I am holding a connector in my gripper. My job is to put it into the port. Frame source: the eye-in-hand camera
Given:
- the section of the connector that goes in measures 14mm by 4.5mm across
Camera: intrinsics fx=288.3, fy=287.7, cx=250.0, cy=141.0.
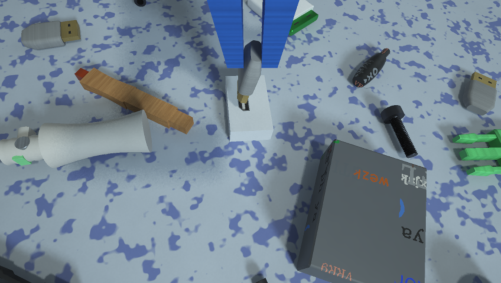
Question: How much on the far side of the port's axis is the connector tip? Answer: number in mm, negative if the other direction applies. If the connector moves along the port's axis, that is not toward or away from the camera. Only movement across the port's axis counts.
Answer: -3
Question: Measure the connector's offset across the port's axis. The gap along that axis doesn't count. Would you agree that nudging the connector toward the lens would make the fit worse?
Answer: Yes
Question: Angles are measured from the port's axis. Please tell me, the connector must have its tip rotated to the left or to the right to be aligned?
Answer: To the right.
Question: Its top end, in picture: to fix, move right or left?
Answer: left
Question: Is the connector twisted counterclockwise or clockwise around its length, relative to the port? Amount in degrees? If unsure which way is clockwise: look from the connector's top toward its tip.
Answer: clockwise, 5 degrees
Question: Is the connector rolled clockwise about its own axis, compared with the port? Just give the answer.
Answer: yes
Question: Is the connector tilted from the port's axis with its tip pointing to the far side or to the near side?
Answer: far side
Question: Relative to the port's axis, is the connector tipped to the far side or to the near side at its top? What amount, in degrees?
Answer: near side, 4 degrees
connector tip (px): [241, 90]
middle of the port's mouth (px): [242, 99]
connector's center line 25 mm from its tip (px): [253, 58]
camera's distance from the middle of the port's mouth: 15.5 cm
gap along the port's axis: 11 mm
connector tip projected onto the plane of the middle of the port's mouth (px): [240, 104]
